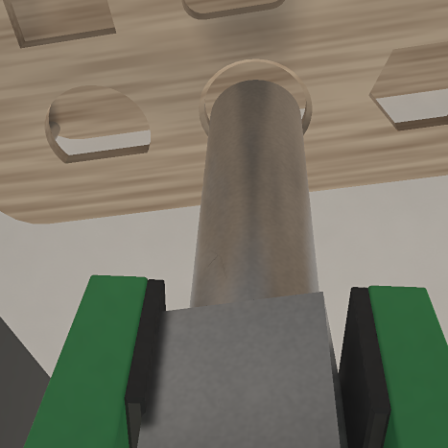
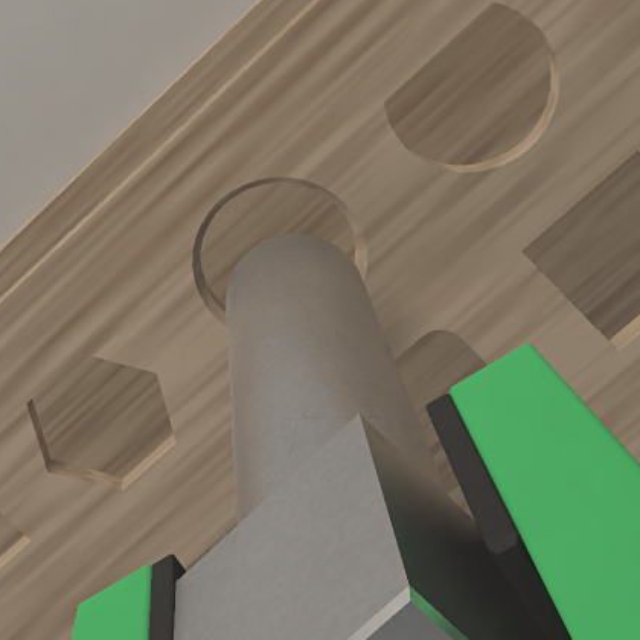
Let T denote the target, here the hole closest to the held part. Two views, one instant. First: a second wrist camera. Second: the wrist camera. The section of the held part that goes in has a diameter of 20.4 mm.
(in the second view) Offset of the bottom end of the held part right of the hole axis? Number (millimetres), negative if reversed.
1

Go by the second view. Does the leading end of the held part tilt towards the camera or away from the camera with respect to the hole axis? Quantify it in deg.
1° away

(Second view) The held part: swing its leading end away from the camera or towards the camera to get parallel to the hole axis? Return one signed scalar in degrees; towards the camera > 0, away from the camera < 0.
1

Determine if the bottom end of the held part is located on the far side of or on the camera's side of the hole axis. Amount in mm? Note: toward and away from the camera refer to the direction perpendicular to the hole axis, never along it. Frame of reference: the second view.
3 mm to the far side

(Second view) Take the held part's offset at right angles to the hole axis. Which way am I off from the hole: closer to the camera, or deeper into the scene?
Deeper into the scene.

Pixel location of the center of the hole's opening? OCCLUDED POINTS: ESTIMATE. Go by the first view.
[255, 111]

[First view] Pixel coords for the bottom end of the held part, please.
[255, 120]

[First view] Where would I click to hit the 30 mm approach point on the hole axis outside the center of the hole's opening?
[254, 182]

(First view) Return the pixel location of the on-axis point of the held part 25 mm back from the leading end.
[255, 186]

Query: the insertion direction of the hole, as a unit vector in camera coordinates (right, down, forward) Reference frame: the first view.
[0.04, -0.54, 0.84]

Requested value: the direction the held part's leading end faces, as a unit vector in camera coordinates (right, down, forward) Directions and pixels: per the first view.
[0.04, -0.56, 0.83]

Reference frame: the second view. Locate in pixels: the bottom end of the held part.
[295, 300]

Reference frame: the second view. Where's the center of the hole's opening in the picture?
[279, 261]

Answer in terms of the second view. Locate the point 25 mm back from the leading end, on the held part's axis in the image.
[311, 375]

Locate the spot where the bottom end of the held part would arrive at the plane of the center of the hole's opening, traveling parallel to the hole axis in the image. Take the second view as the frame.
[289, 276]

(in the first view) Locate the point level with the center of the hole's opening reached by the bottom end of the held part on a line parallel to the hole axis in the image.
[255, 100]
